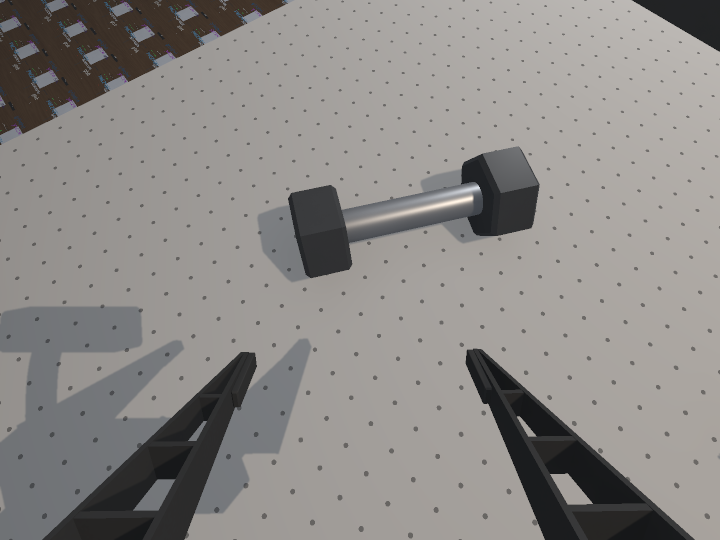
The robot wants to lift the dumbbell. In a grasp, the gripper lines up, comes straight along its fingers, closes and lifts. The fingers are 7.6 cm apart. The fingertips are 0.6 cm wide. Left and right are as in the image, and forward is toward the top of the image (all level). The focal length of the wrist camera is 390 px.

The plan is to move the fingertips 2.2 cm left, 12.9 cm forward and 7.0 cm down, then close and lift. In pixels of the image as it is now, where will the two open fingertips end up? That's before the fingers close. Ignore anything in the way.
(269, 182) and (385, 180)

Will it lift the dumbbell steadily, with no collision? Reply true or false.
false

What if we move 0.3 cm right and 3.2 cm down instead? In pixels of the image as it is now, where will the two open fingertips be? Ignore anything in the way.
(282, 372) and (456, 370)

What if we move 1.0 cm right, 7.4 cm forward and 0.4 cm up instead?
(296, 182) and (473, 180)
